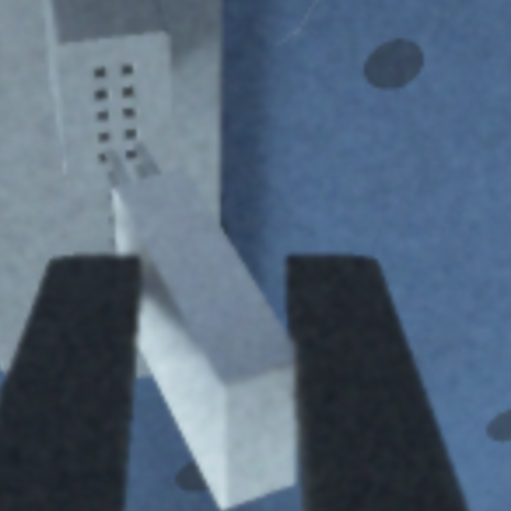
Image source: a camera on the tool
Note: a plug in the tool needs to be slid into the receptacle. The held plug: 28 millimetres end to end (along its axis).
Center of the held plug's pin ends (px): [125, 193]
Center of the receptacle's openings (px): [117, 115]
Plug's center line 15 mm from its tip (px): [190, 311]
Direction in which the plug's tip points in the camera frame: [-0.39, -0.52, 0.76]
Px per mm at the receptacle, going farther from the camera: 8.3
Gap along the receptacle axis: 11.9 mm
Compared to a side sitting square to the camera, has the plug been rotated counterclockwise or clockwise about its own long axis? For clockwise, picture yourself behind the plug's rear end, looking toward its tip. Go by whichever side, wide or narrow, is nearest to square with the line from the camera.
Clockwise
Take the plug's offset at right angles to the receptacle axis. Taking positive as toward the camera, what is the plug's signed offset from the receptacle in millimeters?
+0.9 mm
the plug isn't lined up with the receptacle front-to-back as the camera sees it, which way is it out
forward, toward the camera
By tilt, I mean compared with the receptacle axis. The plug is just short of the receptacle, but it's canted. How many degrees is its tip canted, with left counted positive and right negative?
+12°
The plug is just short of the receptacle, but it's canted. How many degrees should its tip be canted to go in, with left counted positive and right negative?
-12°
